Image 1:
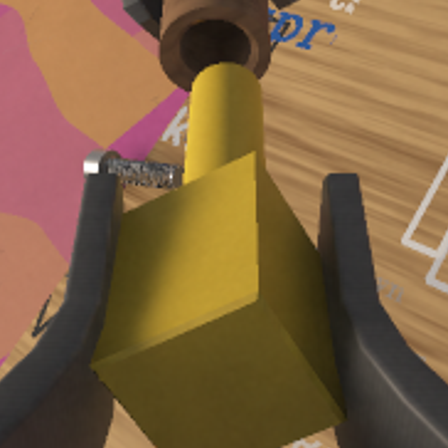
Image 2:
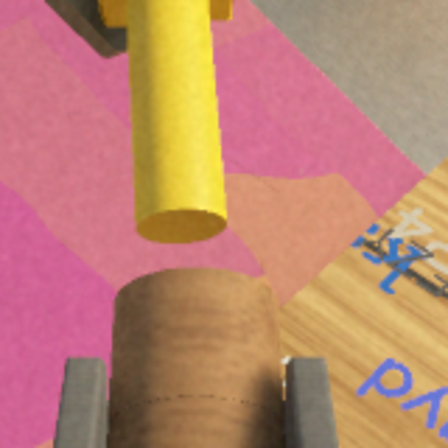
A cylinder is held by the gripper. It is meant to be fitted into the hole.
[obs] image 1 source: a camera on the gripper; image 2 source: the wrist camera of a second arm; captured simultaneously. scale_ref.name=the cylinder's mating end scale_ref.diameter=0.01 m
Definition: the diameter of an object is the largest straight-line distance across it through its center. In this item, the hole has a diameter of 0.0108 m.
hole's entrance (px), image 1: (215, 53)
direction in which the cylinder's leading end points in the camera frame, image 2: [0.07, 0.88, -0.47]
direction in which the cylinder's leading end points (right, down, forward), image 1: [-0.01, -0.40, 0.92]
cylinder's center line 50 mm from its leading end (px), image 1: (220, 368)
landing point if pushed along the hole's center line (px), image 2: (180, 309)
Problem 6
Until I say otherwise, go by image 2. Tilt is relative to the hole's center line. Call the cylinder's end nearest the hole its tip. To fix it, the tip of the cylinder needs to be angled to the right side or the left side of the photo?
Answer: It needs to be angled to the left side.
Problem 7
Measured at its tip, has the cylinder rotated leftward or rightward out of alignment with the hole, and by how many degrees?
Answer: Rightward, 4°
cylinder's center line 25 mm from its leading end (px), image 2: (168, 32)
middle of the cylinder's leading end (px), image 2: (181, 227)
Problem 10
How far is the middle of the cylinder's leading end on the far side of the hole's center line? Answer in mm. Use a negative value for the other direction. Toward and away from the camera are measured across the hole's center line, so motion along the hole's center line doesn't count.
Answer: 0.8
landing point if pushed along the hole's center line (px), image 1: (226, 52)
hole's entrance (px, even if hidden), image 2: (196, 306)
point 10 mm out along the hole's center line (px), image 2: (196, 222)
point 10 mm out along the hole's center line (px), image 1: (214, 96)
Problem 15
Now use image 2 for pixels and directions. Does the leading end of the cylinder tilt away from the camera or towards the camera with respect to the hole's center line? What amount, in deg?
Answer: away, 8°
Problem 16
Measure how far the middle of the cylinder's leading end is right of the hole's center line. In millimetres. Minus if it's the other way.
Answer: -1.6
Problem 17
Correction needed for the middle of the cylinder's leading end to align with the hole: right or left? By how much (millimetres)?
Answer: right, 1.6 mm
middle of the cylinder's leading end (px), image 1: (226, 94)
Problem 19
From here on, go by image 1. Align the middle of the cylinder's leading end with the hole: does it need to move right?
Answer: no
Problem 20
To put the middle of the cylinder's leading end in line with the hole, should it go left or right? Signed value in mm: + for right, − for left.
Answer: -1.7
